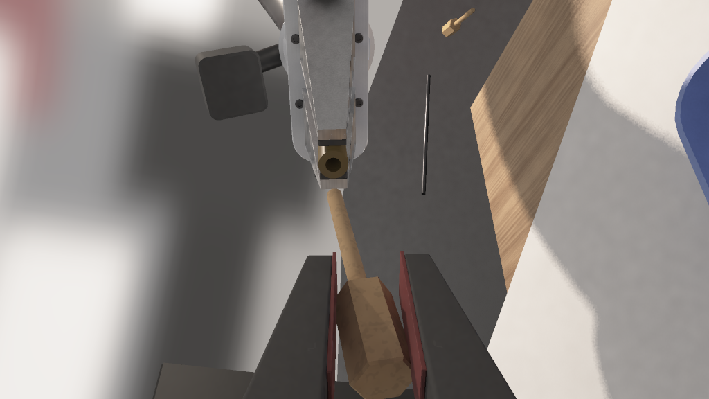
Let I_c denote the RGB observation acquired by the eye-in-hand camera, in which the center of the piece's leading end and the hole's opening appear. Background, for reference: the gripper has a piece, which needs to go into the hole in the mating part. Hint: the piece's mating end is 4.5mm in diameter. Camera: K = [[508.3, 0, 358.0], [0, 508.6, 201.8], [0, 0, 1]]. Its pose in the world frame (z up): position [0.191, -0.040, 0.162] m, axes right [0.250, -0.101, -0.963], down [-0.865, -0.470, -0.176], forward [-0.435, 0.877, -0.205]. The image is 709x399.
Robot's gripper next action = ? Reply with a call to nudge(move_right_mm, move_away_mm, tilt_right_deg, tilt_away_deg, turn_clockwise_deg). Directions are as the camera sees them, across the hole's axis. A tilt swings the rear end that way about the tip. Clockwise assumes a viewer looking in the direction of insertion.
nudge(0.3, -4.1, -7, -7, 0)

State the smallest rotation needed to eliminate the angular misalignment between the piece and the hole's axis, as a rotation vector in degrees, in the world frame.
[-9, 0, 5]

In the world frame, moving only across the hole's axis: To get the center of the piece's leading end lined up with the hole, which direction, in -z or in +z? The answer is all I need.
+z

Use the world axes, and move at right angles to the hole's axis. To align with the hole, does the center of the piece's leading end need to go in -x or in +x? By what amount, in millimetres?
+x, 4 mm

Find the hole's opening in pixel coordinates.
[333, 164]

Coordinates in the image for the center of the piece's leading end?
[333, 194]

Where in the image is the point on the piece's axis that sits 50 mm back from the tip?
[368, 319]

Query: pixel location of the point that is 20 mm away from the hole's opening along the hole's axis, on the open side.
[334, 193]

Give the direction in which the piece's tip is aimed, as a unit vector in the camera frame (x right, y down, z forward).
[-0.19, -0.56, 0.81]

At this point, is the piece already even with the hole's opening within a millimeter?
No

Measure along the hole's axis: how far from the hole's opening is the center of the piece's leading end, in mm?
12 mm

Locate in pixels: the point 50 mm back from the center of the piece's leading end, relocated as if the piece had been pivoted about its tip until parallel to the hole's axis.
[339, 301]

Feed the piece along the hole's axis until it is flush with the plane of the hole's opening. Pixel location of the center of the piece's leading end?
[333, 176]

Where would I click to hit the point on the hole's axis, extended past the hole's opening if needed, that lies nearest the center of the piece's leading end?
[334, 181]
